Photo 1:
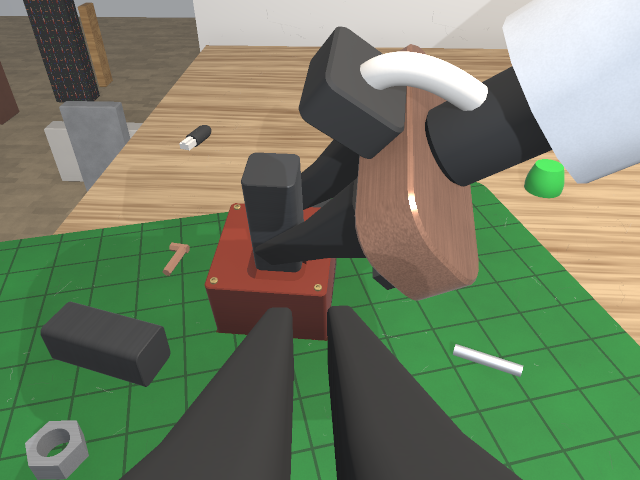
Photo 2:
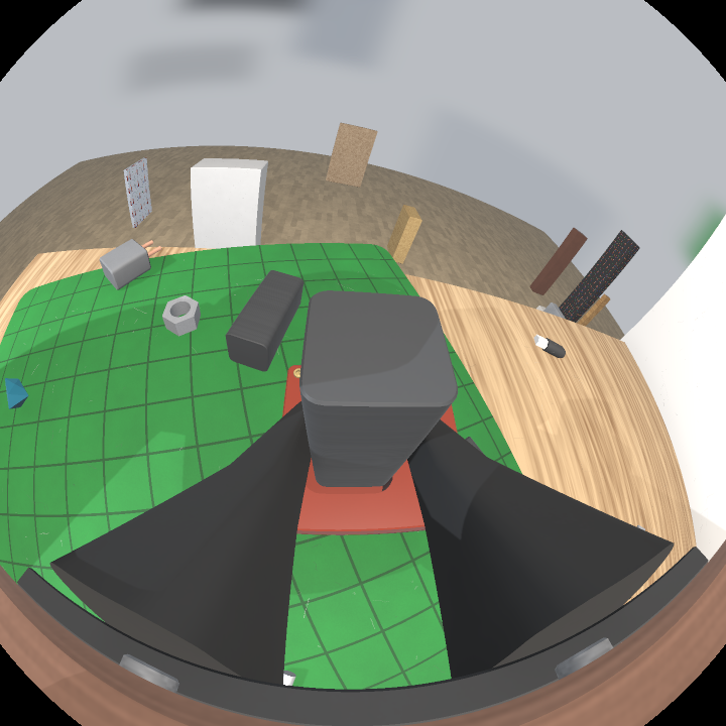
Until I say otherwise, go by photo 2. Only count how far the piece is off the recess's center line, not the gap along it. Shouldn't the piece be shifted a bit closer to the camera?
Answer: No
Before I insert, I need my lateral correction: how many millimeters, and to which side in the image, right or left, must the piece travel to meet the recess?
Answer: 2.0 mm, left
